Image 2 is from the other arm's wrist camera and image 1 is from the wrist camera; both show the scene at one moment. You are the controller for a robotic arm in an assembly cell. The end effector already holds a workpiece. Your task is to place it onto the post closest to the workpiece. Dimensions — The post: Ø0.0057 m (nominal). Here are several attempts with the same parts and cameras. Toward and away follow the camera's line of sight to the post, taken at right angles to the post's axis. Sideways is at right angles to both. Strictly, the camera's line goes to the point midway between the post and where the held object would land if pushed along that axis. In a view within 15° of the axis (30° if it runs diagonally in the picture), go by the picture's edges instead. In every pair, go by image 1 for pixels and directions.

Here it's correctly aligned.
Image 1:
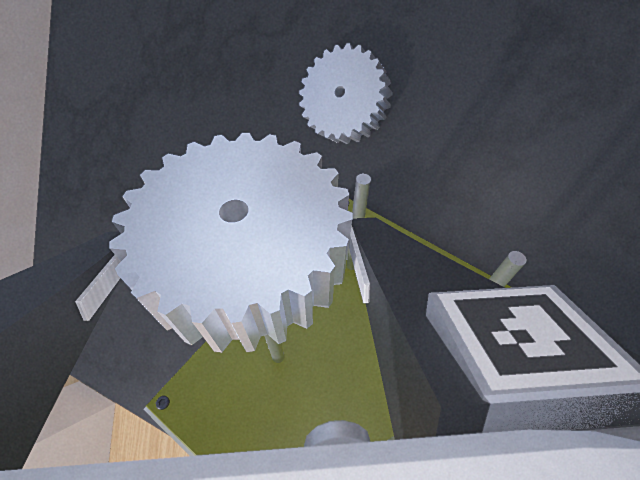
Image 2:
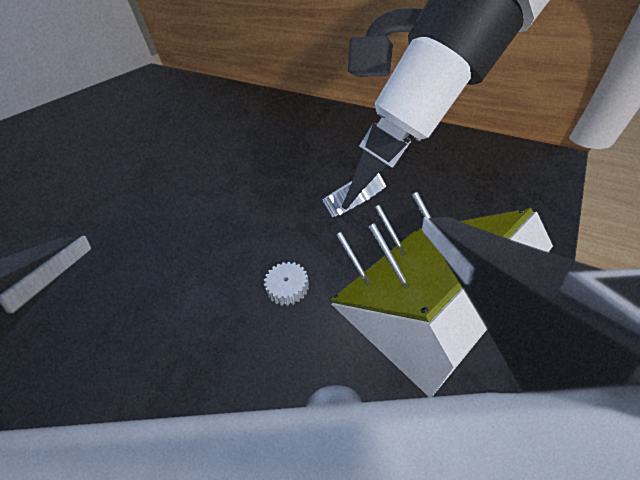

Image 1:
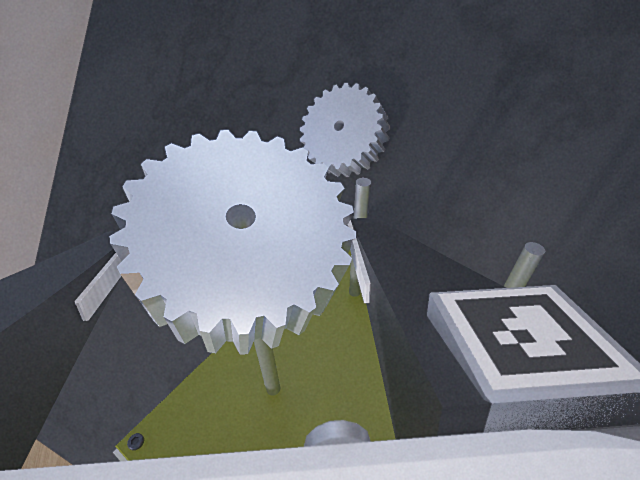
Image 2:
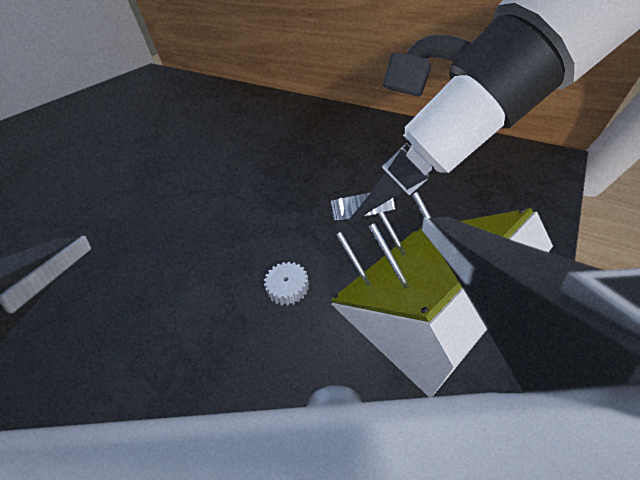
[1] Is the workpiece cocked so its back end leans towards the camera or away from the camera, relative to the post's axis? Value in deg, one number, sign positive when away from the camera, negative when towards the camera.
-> -19

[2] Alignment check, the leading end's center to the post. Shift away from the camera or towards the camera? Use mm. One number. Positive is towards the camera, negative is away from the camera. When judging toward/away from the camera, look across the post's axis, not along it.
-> 1.2
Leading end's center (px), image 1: (241, 251)
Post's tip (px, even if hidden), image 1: (249, 283)
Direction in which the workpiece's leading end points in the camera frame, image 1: [-0.17, 0.49, 0.85]

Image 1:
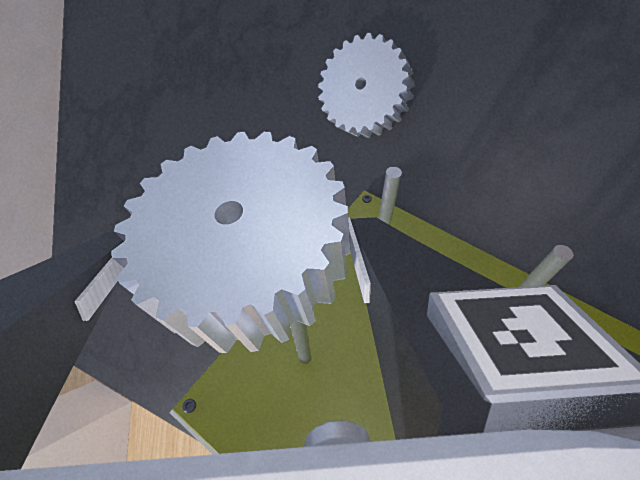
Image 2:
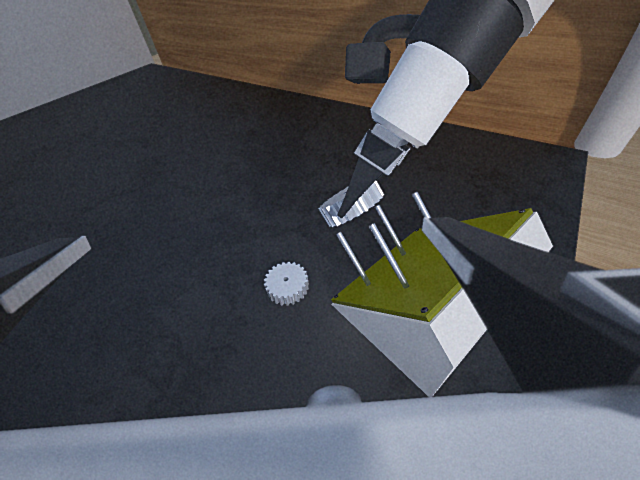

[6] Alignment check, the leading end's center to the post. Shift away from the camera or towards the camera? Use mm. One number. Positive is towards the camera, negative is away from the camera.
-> 5.3
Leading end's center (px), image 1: (249, 251)
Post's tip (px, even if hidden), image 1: (291, 293)
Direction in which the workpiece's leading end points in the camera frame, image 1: [0.11, 0.54, 0.83]

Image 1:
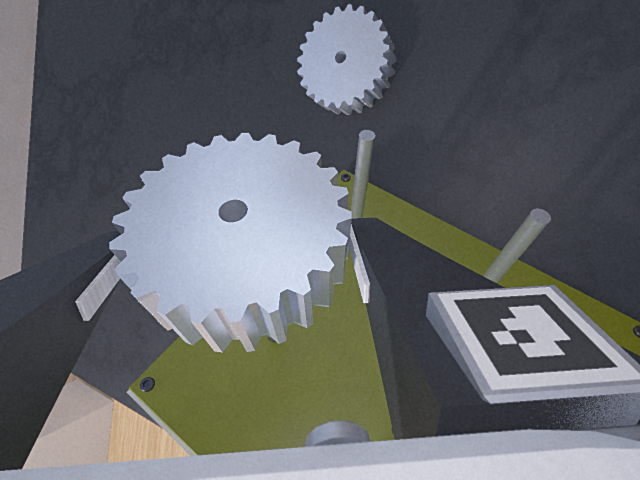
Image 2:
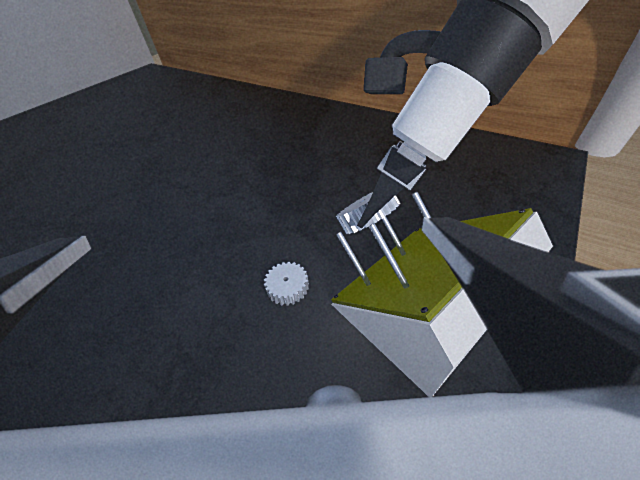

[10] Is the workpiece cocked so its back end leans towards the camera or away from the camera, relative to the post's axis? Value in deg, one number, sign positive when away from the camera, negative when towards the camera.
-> 0

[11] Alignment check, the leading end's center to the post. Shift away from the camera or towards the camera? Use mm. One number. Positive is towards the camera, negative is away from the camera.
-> -3.2
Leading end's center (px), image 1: (246, 251)
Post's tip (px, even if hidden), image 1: (249, 252)
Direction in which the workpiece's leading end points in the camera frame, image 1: [0.01, 0.57, 0.82]

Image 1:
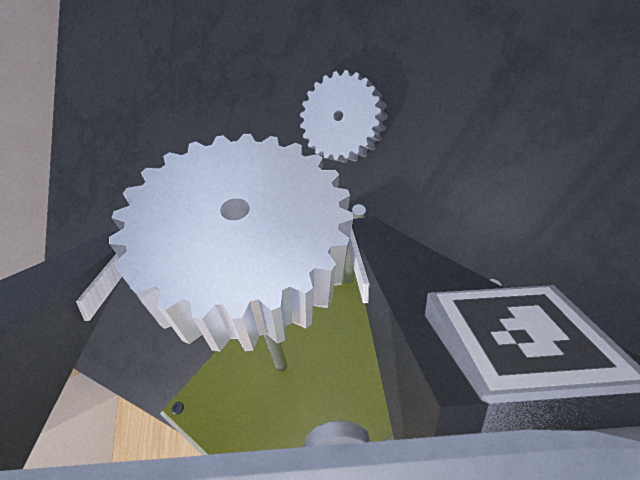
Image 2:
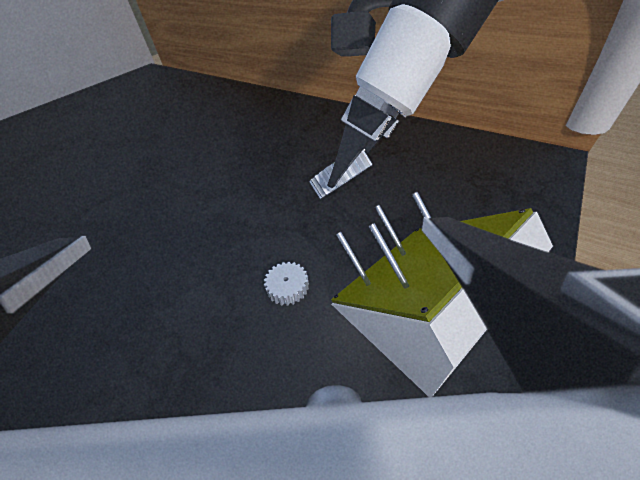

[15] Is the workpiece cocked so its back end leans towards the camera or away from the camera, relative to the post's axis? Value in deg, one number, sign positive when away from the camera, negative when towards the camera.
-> 2

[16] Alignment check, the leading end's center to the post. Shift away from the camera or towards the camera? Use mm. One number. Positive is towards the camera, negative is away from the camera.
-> 1.1
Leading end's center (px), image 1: (245, 252)
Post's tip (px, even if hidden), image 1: (265, 318)
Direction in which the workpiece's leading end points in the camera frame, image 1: [-0.03, 0.59, 0.81]

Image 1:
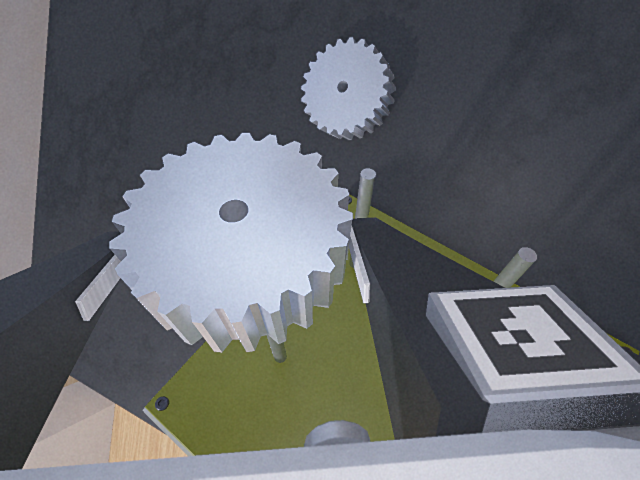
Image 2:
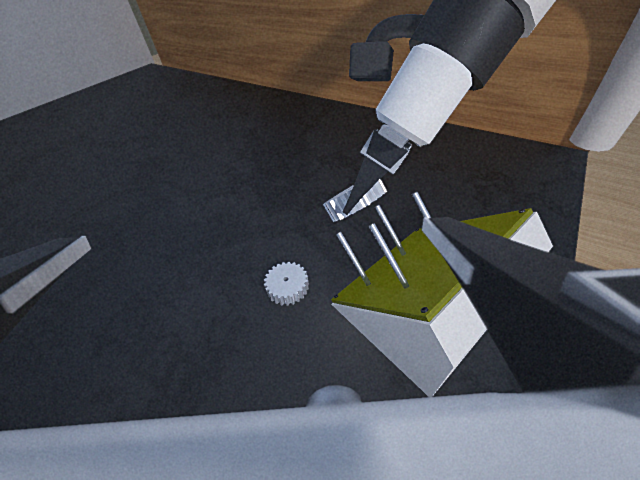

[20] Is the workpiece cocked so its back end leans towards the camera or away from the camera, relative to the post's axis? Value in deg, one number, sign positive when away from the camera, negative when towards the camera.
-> 0

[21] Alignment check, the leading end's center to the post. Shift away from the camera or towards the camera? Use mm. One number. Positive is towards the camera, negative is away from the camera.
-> 1.4
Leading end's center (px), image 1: (246, 251)
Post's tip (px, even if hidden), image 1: (261, 290)
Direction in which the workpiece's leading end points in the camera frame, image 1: [0.00, 0.57, 0.82]
